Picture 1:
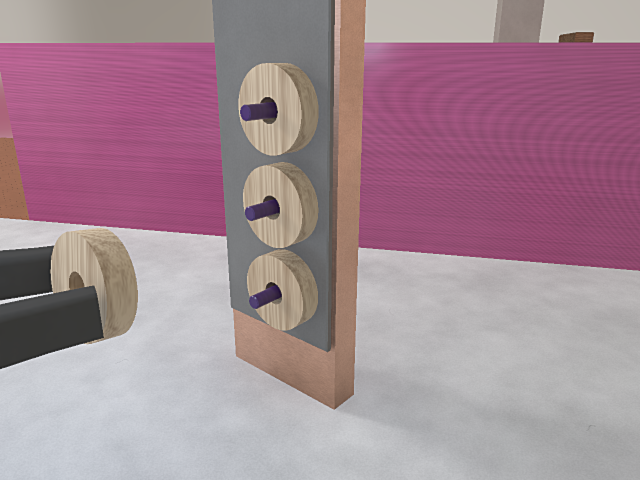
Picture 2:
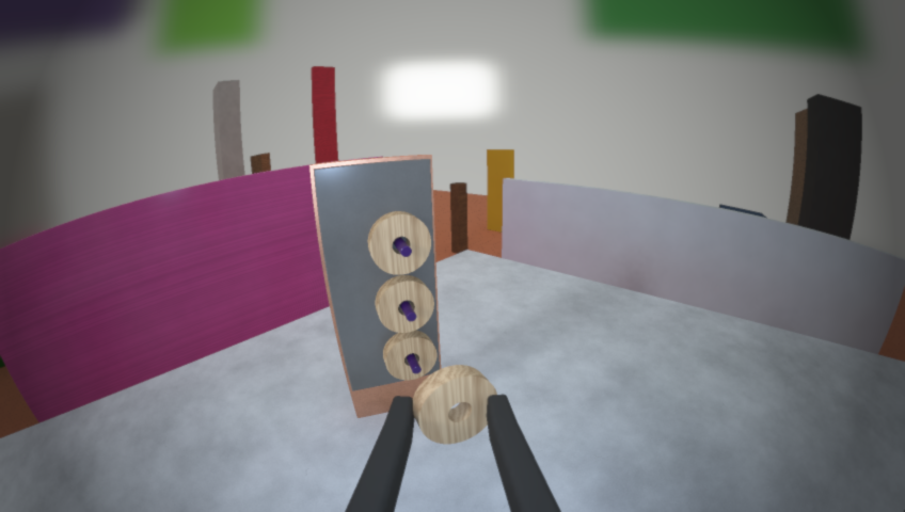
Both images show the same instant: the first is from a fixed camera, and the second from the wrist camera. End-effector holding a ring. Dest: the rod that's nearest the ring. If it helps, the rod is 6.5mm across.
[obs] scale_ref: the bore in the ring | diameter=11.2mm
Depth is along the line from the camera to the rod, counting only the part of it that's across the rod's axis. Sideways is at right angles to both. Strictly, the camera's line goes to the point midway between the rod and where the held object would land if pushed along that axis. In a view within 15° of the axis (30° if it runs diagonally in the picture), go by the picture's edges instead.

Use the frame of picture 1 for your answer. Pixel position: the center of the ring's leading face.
(107, 281)
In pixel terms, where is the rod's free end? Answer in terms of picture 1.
(249, 214)
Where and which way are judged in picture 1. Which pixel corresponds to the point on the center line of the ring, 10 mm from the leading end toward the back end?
(79, 287)
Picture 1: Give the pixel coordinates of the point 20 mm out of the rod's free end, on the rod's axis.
(211, 225)
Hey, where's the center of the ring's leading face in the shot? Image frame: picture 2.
(451, 399)
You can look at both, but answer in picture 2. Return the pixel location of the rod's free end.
(411, 317)
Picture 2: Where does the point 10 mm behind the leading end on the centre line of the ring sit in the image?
(459, 411)
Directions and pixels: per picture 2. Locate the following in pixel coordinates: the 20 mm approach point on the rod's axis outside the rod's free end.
(421, 334)
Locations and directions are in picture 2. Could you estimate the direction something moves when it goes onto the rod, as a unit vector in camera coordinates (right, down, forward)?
[-0.36, -0.30, 0.88]
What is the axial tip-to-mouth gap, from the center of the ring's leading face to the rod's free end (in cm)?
6.54
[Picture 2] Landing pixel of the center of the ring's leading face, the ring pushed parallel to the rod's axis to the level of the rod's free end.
(412, 330)
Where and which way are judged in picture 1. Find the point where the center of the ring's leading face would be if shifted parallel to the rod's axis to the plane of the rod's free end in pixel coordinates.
(249, 234)
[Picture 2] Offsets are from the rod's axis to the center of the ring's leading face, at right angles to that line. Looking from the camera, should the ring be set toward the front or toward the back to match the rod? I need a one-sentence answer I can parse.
It should be set toward the front.
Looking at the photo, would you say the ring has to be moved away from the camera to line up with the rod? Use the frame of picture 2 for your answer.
No
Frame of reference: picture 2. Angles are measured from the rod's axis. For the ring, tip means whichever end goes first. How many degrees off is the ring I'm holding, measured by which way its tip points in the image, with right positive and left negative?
-3°
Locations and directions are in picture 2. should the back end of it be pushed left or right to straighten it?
left
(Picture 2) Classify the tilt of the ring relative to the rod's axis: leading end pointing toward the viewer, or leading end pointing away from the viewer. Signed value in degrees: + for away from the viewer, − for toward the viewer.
7
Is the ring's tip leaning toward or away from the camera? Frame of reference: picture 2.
It's leaning away from the camera.
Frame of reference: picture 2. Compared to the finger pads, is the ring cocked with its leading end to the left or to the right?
Left
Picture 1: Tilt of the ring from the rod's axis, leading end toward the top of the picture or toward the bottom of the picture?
Down
